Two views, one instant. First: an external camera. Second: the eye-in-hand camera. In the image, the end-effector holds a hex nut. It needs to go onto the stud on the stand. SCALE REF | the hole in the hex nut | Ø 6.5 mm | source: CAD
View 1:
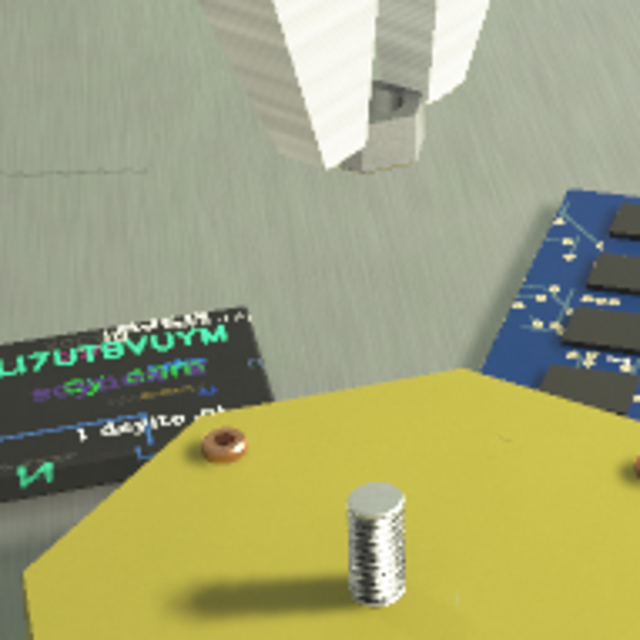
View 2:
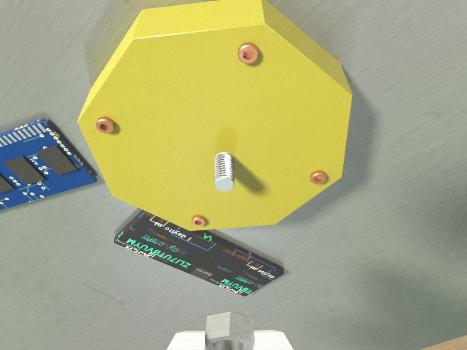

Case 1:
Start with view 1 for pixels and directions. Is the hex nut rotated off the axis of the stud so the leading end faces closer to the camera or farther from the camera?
Closer
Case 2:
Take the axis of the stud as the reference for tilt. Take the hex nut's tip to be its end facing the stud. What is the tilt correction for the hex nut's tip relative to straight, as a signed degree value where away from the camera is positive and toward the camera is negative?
+5°
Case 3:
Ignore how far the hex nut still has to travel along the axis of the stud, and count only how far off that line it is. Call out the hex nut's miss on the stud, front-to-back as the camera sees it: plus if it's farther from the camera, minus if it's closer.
-2 mm
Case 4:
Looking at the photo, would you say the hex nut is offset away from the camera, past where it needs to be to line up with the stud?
No
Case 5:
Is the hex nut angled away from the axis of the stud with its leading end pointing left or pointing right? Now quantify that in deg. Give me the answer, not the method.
Left, 1 degree
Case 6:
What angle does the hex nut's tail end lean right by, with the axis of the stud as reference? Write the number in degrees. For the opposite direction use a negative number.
1
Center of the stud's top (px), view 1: [375, 498]
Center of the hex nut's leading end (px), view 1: [370, 151]
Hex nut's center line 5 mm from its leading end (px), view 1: [369, 103]
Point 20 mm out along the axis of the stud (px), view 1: [371, 328]
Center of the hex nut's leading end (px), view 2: [230, 321]
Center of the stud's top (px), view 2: [224, 185]
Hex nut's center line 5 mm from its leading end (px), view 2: [229, 345]
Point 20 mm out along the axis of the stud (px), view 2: [224, 243]
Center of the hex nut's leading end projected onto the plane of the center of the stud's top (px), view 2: [228, 181]
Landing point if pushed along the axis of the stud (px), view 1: [377, 509]
